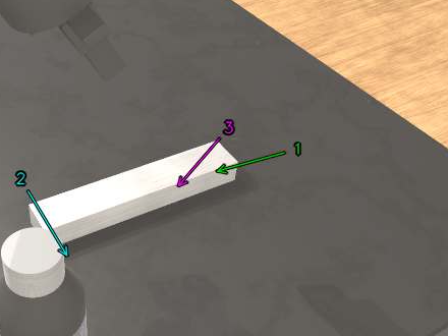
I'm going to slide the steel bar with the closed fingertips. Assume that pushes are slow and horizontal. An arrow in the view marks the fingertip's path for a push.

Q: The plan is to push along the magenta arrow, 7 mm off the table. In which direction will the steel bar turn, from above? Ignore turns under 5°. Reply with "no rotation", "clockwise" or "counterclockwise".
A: clockwise
